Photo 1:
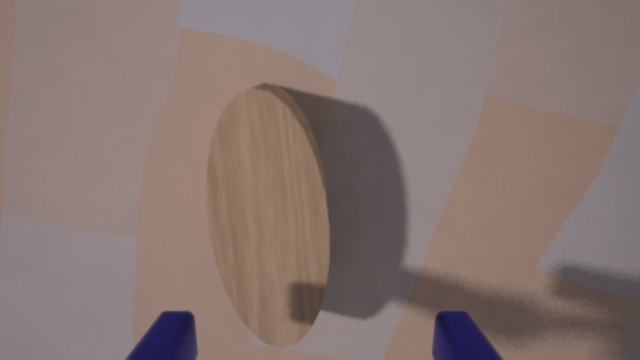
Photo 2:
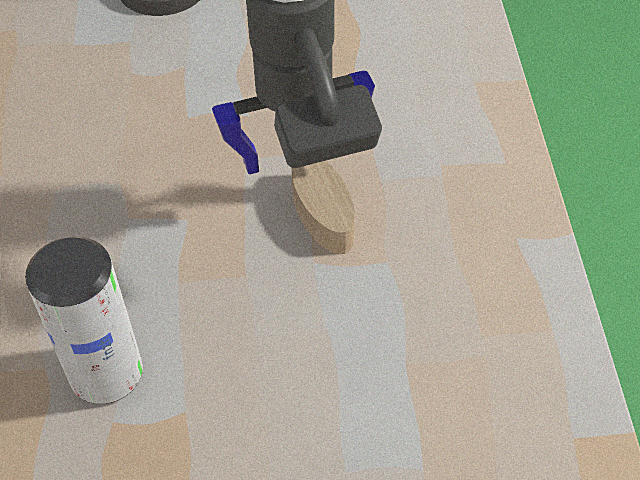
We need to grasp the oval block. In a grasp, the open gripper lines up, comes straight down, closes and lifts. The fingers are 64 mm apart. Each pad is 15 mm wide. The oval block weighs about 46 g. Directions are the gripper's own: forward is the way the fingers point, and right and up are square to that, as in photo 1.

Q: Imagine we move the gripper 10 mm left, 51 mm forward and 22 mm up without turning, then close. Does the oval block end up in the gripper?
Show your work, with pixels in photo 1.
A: Open fingertips: (203, 197) and (374, 197)
Their height above the table: 6 mm
Way in: clear.
The fingers overlap it by 23 mm from their tips.
Width at the pads: 38 mm
Once gripped, the pads press on it head-on.
Weight: about 46 g
Center of mass: (273, 214), 4 mm horizontally from the middle of where it's gripped
The pads can hold that.
Answer: Yes

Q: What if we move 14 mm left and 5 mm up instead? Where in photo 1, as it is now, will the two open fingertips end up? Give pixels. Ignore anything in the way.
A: (142, 319) and (383, 319)

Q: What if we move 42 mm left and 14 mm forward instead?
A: (68, 304) and (281, 305)

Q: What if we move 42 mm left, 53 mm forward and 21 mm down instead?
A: (133, 295) and (290, 295)

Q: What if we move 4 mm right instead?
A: (209, 336) and (446, 336)

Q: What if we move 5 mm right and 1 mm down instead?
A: (213, 339) and (450, 339)

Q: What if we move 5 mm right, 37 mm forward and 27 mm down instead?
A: (242, 332) and (411, 332)
